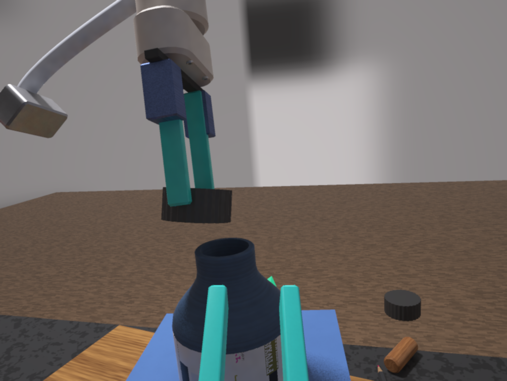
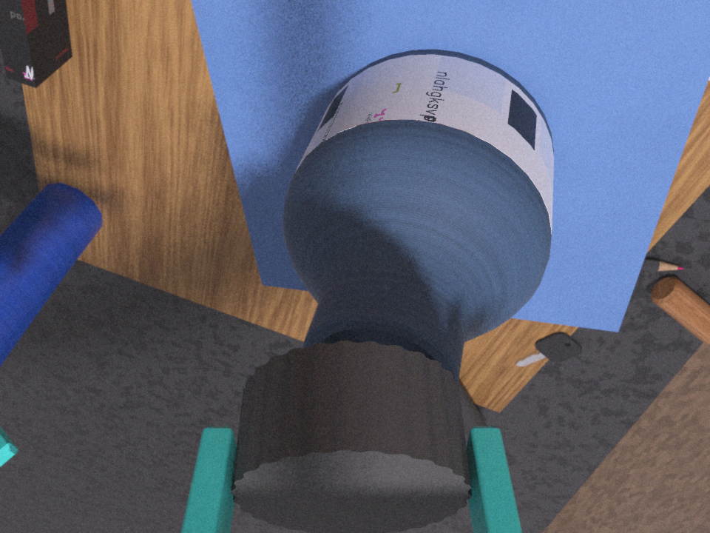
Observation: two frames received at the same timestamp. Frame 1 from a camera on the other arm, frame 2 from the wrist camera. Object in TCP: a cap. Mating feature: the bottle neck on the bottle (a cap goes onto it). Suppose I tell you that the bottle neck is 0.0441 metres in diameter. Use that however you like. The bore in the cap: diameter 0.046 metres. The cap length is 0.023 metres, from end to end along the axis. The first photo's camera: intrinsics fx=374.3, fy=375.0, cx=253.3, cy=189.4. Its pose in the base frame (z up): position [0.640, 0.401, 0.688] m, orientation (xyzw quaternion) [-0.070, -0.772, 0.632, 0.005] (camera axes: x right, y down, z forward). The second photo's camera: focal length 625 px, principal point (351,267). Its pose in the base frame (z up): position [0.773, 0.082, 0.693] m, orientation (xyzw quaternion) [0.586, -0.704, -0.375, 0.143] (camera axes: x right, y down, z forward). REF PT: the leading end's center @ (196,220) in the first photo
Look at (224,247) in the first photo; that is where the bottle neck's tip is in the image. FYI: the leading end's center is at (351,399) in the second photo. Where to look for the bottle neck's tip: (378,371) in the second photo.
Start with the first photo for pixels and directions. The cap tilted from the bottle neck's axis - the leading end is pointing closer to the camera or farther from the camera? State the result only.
Closer

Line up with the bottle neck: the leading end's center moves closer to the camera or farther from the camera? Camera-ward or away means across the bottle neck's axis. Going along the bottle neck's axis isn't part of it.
Closer

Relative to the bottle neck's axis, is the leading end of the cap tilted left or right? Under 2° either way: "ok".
Left

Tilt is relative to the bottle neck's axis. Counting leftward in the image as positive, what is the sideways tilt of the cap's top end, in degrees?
-9°
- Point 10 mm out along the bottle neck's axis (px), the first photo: (223,234)
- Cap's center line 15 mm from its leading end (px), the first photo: (197,199)
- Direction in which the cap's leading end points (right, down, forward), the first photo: [-0.05, 1.00, -0.02]
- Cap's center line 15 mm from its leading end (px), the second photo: (351,461)
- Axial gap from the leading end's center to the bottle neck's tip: 21.6 mm
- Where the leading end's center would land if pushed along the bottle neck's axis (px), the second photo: (371,328)
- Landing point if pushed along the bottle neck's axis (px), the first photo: (199,248)

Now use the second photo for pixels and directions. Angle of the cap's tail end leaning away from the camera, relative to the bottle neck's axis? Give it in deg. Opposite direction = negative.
3

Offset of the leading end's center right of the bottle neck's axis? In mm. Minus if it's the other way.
-4.6

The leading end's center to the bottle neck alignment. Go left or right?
Right
